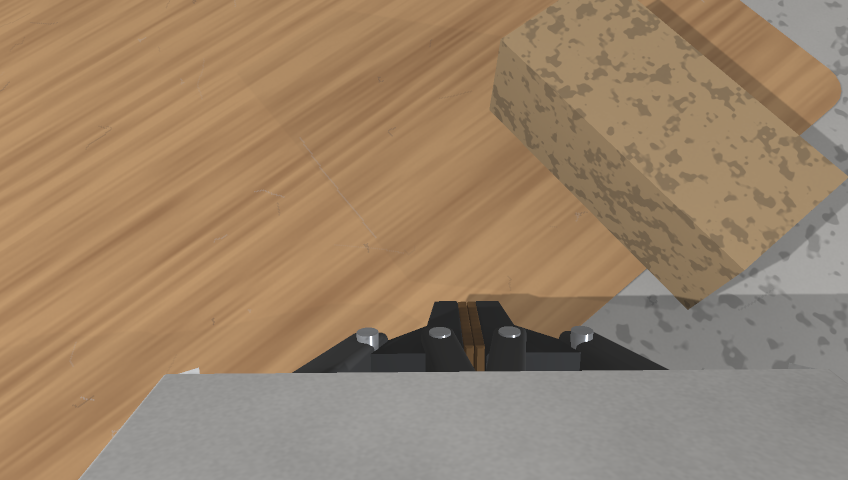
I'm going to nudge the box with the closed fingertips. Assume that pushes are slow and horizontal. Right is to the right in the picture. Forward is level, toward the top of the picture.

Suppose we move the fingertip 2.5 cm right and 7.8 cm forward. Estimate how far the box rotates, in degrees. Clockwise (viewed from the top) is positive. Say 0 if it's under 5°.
17

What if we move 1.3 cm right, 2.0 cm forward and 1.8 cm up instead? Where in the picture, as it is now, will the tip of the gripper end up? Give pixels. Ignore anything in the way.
(524, 222)

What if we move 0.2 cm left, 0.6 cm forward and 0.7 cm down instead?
(455, 311)

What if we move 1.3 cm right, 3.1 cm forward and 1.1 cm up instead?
(516, 195)

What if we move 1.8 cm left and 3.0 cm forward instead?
(395, 214)
